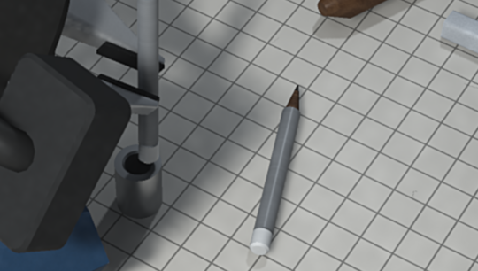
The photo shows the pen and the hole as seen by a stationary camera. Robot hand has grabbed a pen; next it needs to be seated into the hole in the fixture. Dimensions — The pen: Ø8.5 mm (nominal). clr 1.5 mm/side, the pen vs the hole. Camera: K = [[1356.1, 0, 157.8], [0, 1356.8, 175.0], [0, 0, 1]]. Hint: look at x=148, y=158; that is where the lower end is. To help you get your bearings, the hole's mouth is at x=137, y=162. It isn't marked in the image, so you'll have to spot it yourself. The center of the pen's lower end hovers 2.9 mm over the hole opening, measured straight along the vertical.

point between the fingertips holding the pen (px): x=157, y=87
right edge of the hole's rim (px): x=151, y=162
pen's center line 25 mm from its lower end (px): x=148, y=109
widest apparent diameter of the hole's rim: 28 px
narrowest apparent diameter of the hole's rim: 21 px
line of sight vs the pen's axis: 54 degrees
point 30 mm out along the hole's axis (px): x=136, y=115
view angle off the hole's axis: 39 degrees
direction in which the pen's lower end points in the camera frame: [0.00, 0.80, 0.60]
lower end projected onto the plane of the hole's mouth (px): x=148, y=163
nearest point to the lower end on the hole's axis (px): x=137, y=158
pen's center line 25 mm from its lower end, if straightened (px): x=147, y=119

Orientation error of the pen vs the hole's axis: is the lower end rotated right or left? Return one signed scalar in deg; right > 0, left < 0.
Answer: -1

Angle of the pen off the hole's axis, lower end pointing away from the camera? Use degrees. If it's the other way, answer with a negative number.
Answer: -15

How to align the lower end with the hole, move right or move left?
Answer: left

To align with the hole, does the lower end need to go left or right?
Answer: left

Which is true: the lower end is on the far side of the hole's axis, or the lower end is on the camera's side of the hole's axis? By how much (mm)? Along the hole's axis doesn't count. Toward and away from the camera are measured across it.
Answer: 0.5 mm to the camera's side
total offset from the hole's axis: 4.5 mm
